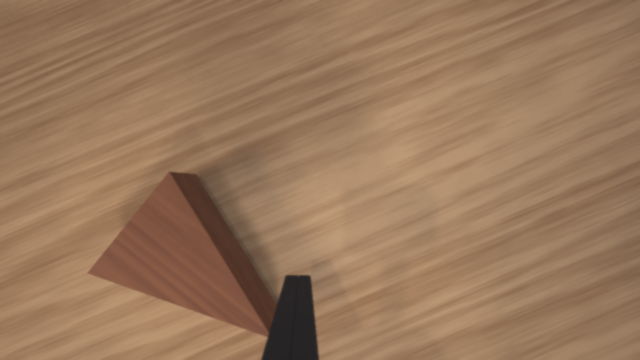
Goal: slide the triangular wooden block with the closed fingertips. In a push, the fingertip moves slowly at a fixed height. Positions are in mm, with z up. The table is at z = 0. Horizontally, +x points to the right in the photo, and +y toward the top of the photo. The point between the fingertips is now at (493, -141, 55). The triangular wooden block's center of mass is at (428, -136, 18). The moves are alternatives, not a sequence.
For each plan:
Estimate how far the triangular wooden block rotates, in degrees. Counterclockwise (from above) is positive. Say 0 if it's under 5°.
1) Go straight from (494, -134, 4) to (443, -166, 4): -37
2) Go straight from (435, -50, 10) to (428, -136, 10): 34
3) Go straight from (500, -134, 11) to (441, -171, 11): -39
